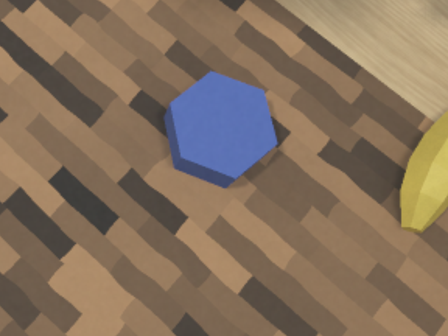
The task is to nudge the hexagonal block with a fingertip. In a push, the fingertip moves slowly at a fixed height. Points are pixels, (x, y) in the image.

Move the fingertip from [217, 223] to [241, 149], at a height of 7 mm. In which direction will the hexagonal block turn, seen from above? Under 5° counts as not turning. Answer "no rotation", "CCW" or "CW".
CCW
